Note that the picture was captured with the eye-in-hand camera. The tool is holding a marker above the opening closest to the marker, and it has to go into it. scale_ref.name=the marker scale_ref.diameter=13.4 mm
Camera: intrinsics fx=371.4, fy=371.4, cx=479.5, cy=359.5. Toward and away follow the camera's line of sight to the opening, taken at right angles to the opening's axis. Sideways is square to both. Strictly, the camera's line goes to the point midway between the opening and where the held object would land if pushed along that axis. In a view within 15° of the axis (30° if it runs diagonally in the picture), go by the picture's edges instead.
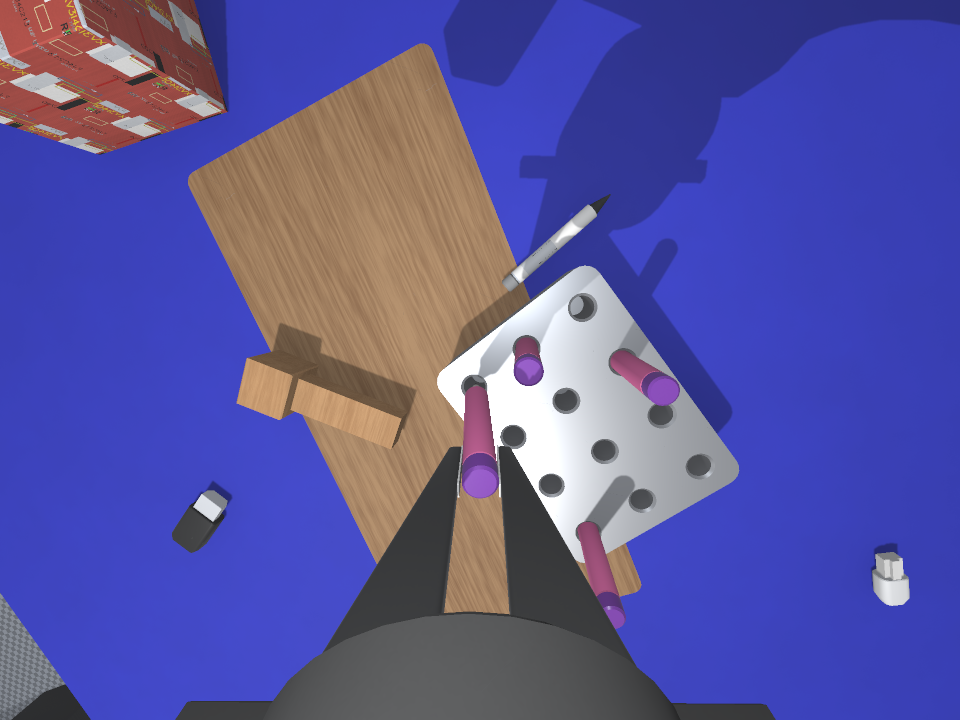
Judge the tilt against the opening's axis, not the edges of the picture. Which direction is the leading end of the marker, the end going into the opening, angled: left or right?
left

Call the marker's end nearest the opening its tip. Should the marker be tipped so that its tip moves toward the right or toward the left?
Its tip should move toward the right.

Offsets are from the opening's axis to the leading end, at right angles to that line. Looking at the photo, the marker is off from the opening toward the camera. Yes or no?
Yes

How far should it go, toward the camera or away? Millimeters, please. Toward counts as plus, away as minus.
-3 mm

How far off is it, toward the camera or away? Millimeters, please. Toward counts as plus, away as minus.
+3 mm
